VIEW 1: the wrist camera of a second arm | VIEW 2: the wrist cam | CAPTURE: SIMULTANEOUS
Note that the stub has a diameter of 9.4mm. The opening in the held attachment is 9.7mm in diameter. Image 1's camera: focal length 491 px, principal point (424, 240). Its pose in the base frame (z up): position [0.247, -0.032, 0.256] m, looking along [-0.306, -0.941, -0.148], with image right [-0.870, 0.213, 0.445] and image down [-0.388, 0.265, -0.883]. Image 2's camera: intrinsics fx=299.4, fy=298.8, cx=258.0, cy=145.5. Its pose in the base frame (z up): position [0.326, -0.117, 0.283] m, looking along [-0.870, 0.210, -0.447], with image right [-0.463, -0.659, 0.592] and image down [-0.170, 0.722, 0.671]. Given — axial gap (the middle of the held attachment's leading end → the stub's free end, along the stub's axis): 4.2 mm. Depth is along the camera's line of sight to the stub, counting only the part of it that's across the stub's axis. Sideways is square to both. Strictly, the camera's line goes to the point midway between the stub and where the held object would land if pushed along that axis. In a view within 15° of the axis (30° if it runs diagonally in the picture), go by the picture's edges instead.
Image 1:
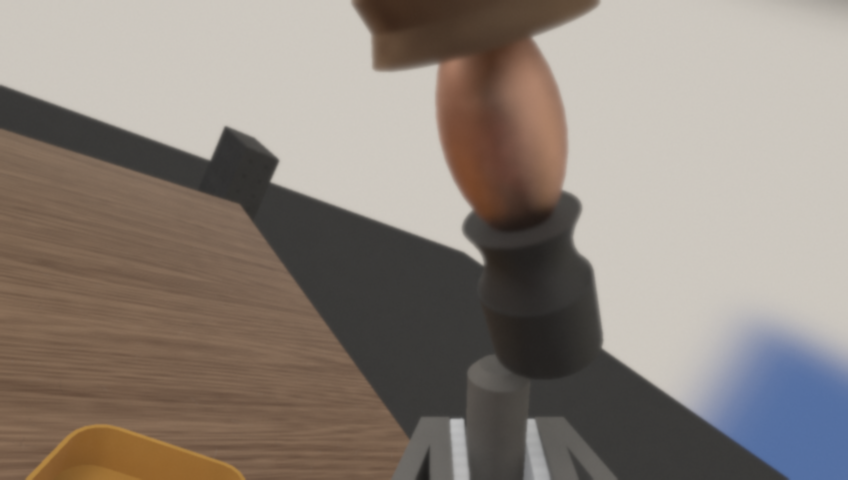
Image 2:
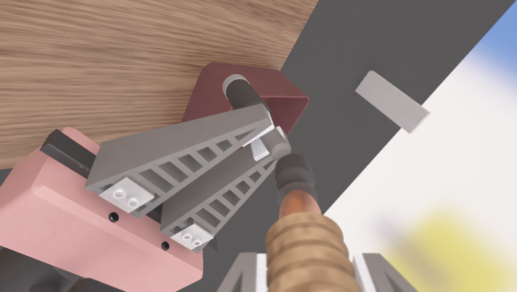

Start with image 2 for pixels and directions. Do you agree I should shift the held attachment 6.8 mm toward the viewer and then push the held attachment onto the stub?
Not yet. Tilt the held attachment's tail end 13.4 degrees to the right and 15.8 degrees away from the viewer, pivoting on its leading end. Then make that move, and push it straight on.
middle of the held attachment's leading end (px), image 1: (547, 340)
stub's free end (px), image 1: (499, 364)
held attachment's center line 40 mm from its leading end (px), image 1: (488, 68)
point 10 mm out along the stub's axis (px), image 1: (502, 302)
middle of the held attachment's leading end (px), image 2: (292, 169)
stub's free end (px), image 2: (282, 154)
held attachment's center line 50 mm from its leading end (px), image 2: (306, 258)
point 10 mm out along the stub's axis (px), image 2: (291, 167)
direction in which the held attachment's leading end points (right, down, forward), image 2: [0.02, -0.45, 0.89]
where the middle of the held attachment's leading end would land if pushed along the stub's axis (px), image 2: (288, 163)
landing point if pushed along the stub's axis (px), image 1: (545, 366)

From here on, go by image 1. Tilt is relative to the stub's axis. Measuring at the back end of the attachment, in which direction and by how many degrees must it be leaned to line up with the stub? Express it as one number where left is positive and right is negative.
-12.9°

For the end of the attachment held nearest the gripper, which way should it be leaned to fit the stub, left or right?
right
